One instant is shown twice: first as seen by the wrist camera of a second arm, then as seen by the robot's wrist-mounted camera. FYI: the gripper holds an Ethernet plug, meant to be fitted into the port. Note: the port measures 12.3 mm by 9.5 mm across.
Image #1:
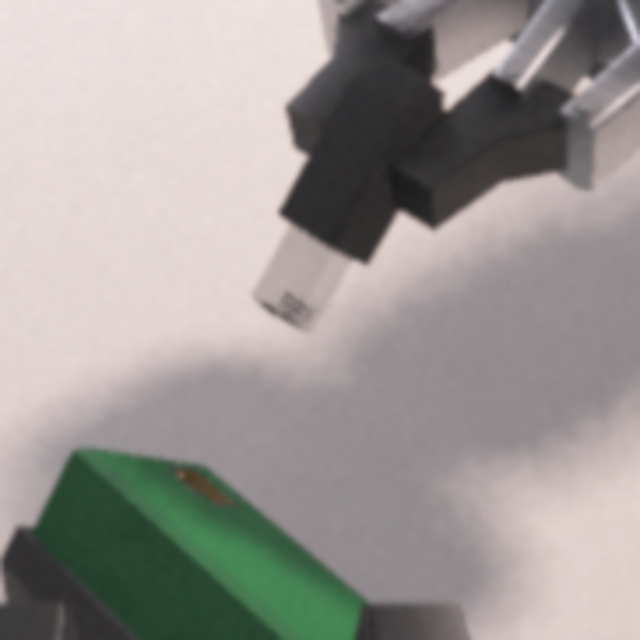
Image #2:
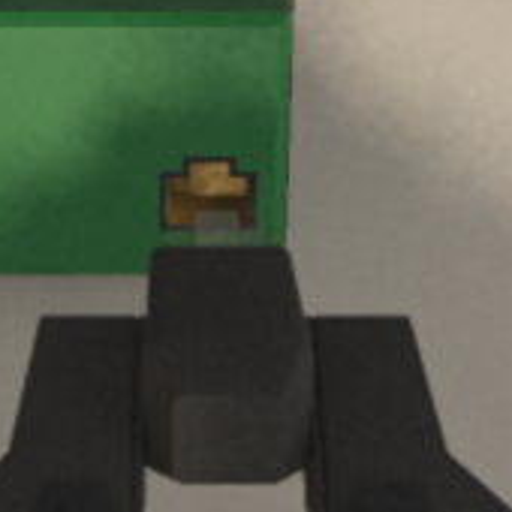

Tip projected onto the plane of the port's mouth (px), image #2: (209, 163)
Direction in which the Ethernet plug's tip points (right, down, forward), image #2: [0.00, -0.39, 0.92]
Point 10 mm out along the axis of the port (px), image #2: (210, 224)
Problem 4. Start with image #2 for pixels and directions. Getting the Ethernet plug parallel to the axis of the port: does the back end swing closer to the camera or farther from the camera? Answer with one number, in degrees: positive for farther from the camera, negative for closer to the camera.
0
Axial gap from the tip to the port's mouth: 36.9 mm
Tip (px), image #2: (216, 252)
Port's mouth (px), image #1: (204, 486)
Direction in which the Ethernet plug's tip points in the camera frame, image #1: [-0.47, 0.81, 0.36]
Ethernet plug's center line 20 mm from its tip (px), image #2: (220, 319)
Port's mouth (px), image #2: (208, 201)
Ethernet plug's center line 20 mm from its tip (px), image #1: (336, 215)
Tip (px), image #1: (280, 315)
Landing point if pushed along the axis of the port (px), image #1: (186, 483)
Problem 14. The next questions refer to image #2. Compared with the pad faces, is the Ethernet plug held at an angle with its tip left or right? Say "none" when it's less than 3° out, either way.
none
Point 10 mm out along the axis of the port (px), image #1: (229, 443)
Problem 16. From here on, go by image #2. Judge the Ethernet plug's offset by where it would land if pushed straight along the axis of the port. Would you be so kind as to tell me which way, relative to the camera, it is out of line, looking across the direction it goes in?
Toward the camera
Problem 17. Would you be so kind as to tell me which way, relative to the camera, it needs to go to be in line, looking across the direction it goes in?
Away from the camera
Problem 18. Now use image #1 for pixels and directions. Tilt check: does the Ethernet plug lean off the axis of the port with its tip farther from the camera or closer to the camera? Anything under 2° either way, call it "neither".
neither
